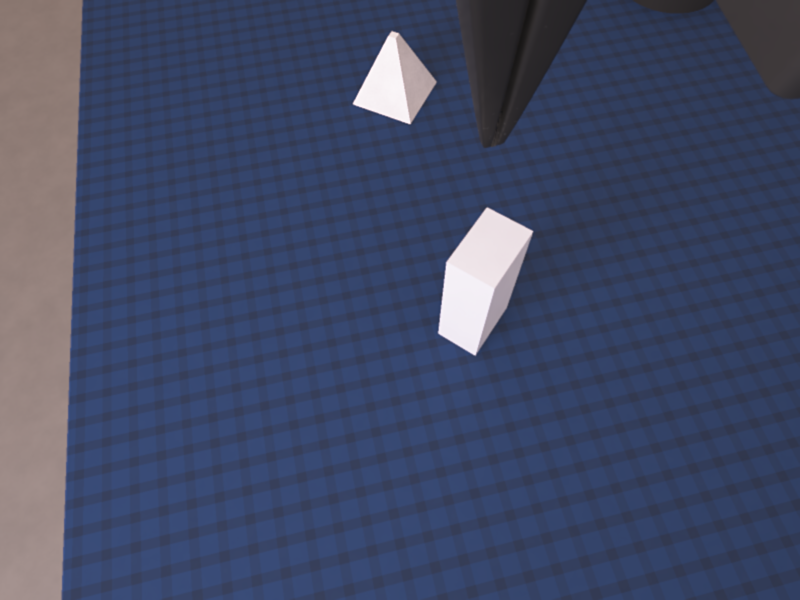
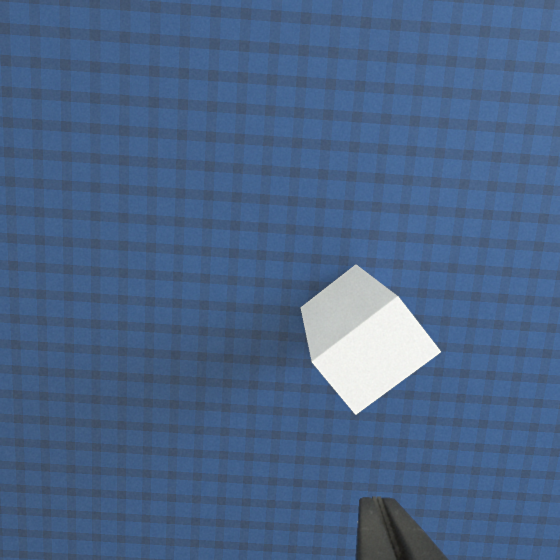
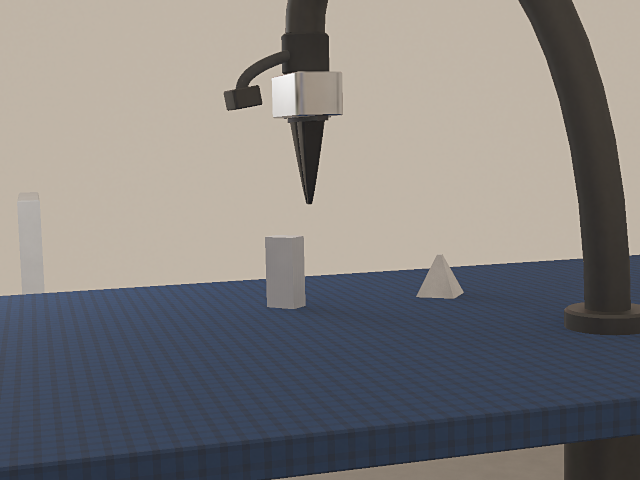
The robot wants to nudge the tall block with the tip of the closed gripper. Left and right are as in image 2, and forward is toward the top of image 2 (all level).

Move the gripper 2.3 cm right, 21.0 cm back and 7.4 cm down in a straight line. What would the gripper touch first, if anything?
Nothing
